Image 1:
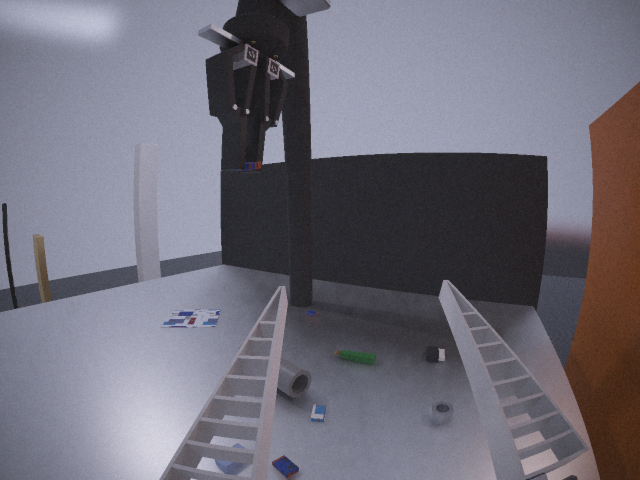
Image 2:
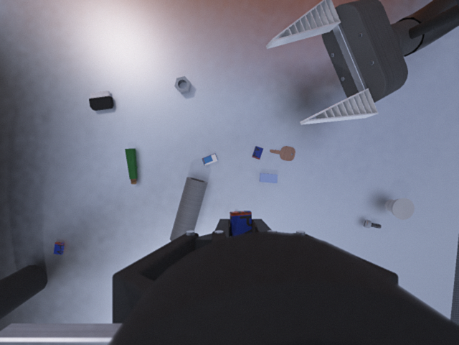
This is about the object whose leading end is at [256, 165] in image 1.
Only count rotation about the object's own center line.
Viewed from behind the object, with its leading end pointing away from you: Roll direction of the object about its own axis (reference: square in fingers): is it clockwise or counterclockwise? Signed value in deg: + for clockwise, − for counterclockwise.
14
